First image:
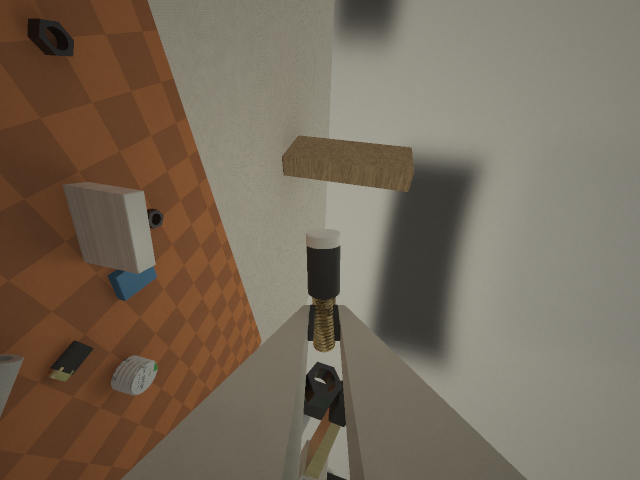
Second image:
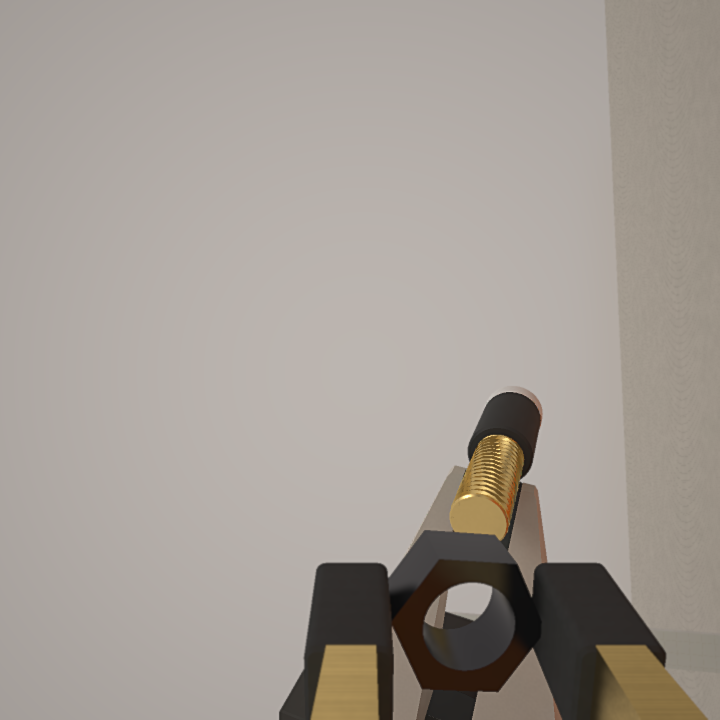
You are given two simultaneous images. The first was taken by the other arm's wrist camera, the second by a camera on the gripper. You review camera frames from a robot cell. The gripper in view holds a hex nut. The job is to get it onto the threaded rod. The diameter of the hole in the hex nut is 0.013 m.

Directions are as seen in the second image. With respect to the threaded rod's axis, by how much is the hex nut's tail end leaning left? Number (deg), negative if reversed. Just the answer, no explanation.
-22
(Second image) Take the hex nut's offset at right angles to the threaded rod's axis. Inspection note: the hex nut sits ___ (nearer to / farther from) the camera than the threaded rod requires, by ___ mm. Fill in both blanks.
Nearer to, 3 mm
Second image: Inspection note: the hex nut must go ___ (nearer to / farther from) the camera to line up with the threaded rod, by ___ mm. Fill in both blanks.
Farther from, 3 mm
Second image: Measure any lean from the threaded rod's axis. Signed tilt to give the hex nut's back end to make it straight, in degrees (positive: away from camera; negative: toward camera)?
+16°
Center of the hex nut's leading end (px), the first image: (325, 379)
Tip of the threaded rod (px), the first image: (324, 345)
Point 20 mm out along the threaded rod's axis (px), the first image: (324, 375)
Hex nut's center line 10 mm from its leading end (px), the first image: (318, 388)
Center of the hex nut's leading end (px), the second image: (451, 590)
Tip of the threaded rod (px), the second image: (478, 521)
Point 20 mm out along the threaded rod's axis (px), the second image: (457, 584)
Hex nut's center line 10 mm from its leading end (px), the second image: (469, 626)
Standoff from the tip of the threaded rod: 26 mm
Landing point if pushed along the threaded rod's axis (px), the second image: (478, 508)
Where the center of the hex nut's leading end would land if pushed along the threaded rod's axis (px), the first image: (324, 341)
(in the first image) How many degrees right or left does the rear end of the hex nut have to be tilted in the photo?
24° right.
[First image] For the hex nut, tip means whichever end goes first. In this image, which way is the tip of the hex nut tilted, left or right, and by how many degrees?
Right, 24 degrees
